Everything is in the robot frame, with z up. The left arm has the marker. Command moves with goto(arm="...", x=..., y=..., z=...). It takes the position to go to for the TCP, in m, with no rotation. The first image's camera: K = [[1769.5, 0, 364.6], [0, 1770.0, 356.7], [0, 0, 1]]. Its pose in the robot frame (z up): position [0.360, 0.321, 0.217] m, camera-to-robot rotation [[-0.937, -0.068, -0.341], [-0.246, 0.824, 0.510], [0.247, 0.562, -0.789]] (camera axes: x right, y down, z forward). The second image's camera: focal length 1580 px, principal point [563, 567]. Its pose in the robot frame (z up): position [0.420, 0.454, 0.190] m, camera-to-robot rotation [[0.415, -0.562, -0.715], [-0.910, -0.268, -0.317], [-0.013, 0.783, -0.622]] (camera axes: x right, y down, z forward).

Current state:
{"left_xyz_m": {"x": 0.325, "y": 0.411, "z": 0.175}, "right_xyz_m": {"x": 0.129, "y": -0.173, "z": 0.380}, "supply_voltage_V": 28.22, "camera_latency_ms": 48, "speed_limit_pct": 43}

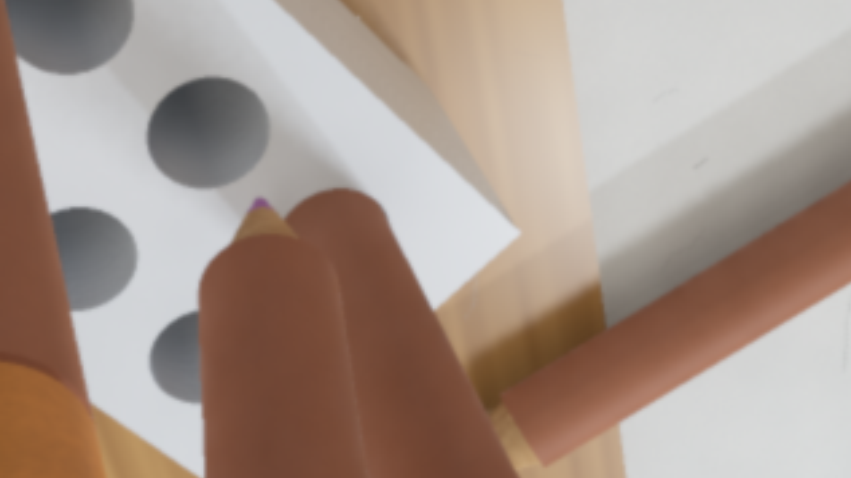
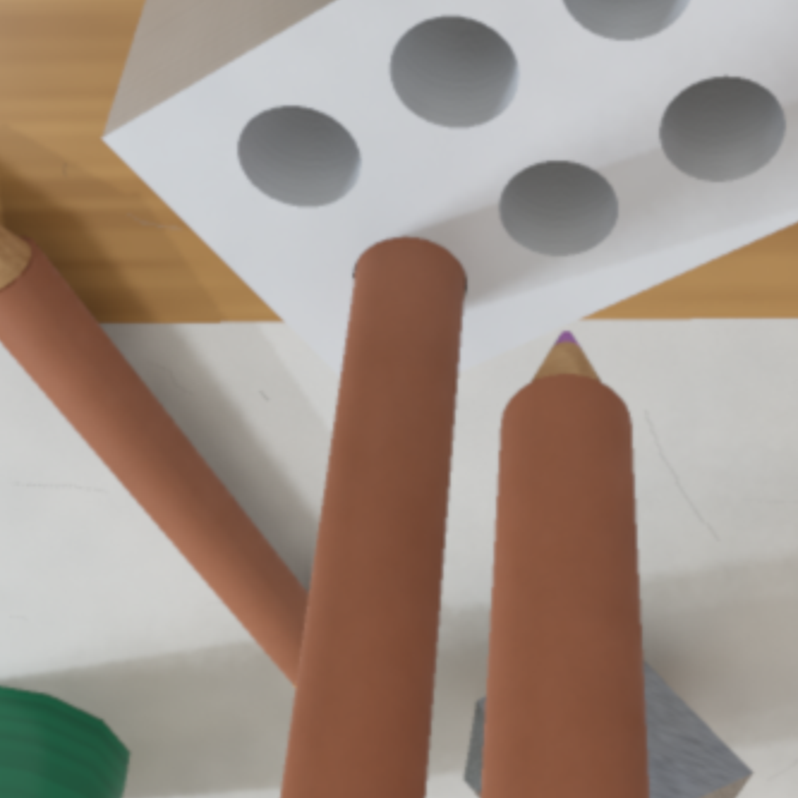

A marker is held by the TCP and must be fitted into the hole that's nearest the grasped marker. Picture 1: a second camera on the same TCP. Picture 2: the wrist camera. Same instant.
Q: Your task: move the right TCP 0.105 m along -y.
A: goto(arm="right", x=0.129, y=-0.278, z=0.380)
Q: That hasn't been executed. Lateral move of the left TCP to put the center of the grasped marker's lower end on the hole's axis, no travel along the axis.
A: goto(arm="left", x=0.327, y=0.413, z=0.175)
